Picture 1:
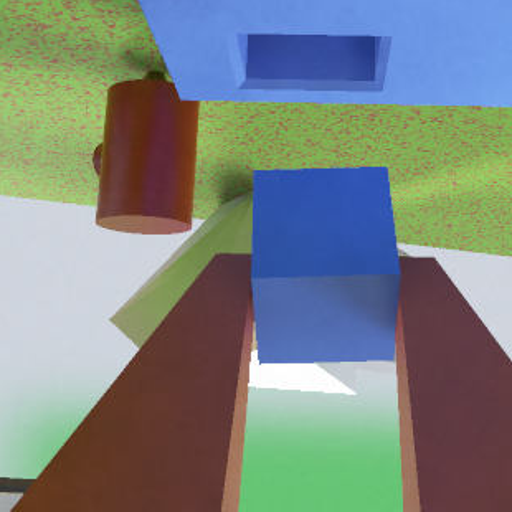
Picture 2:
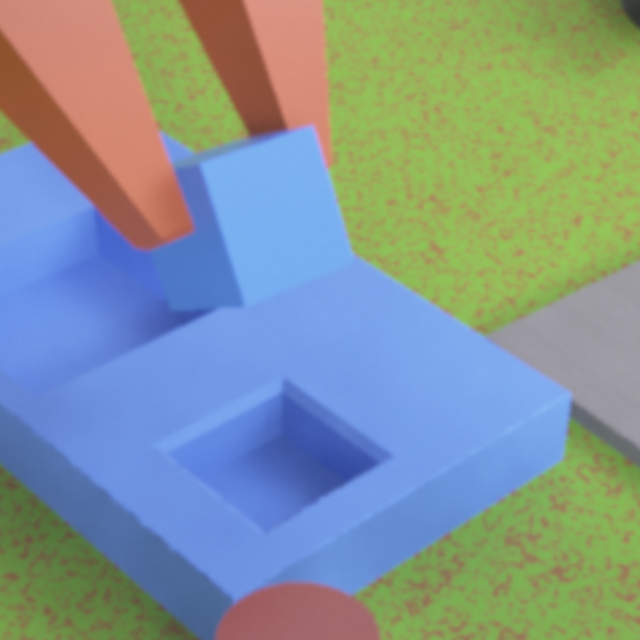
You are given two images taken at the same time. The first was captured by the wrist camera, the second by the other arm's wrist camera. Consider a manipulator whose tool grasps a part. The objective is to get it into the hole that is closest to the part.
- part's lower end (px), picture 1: (320, 213)
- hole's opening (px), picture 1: (309, 64)
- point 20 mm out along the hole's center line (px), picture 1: (306, 171)
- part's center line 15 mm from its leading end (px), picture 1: (324, 285)
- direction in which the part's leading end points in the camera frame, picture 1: [-0.03, -0.66, 0.75]
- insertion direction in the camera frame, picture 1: [0.02, -0.95, 0.31]
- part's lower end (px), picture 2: (261, 286)
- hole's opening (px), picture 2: (273, 451)
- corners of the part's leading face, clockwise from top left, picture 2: (170, 311), (275, 268), (353, 262), (245, 306)
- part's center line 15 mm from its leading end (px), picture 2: (232, 194)
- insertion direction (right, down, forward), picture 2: [-0.06, 0.76, 0.64]
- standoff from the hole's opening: 28.8 mm
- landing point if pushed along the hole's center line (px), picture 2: (263, 427)
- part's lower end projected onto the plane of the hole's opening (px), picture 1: (324, 53)

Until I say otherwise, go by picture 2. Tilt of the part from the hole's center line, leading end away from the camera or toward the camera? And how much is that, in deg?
toward, 26 deg

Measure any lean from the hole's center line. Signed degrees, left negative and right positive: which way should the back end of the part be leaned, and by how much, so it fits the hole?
+16°

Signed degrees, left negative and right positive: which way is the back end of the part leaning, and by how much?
-16°

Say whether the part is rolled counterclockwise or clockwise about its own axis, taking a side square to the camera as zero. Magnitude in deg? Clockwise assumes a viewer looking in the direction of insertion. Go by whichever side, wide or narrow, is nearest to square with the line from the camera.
counterclockwise, 33 deg

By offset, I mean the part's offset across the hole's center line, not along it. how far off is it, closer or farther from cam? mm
farther, 6.2 mm

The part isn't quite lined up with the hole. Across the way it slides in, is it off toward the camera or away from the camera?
away

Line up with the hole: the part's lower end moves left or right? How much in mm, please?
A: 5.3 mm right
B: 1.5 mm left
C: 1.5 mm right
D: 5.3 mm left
C
